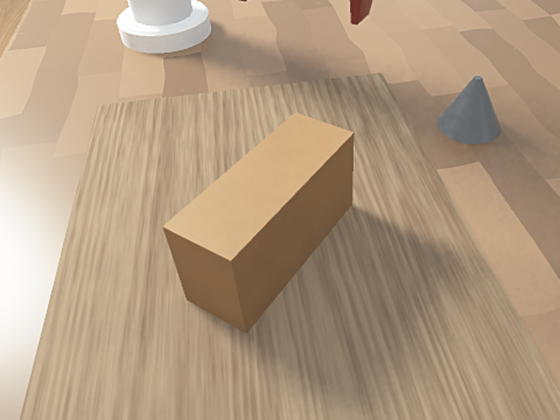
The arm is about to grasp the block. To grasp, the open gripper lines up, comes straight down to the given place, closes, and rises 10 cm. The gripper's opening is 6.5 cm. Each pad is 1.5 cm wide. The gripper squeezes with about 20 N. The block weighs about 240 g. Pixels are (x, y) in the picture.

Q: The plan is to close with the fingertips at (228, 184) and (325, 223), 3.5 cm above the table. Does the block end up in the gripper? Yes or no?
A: Yes
